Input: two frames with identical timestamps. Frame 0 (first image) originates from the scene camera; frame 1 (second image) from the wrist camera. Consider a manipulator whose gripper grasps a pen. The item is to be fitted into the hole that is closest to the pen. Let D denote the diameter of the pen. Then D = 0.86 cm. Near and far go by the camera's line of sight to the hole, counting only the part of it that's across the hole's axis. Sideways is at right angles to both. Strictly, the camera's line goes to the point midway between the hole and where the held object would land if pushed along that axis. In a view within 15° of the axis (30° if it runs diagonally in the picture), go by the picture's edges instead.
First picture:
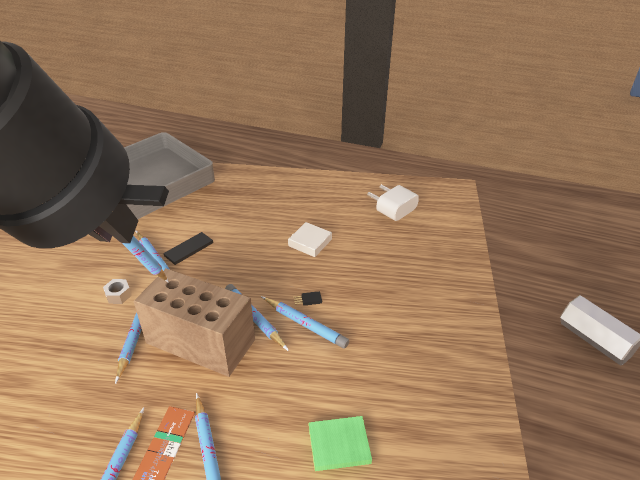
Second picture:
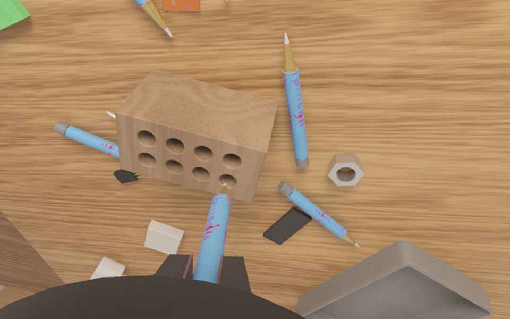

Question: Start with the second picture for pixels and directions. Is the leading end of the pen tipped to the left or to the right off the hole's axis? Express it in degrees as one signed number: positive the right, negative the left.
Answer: -3
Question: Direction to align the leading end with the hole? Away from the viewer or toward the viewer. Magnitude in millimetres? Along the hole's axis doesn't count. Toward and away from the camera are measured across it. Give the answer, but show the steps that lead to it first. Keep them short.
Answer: The second picture: leading end at (225, 183), hole at (227, 181)
The first picture: leading end at (168, 282), hole at (172, 283)
Let g be the gap along the axis, d the offset away from the second picture's camera, and s the offset to the right in the second picture
s ≈ -0.8 mm
In the second picture it looks 1.4 mm out along the axis: 0.72 g + 0.69 d = 1.4
In the first picture it looks -2.6 mm across the axis (right is positive): 0.76 d - 0.65 s = -2.6
Solving: g = 5.9 mm, d = -4.1 mm
So: away, 4.1 mm
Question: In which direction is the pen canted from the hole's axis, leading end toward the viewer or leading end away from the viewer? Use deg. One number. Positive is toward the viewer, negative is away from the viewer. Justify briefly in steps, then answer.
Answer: If it were straight, the pen would be seen about 47° from end-on
It's seen about 26° from end-on
Its back end leans 47 - 26 = 21° toward the viewer, so its leading end points away from the viewer
So: -21
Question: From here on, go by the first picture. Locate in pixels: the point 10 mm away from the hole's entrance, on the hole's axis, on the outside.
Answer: (170, 274)
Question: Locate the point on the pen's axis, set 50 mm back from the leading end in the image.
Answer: (134, 246)
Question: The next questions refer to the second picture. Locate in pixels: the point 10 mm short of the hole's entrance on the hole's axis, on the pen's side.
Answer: (223, 195)
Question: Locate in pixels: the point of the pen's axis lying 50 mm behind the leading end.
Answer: (213, 241)
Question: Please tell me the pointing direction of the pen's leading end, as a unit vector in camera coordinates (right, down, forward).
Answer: [-0.01, -0.35, 0.94]
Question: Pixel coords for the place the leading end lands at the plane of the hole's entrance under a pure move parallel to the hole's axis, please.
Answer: (227, 175)
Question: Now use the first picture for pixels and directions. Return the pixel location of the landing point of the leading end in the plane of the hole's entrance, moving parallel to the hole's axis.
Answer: (169, 287)
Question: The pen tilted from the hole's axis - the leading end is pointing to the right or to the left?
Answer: right
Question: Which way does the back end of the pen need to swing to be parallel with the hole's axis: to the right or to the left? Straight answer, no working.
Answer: right
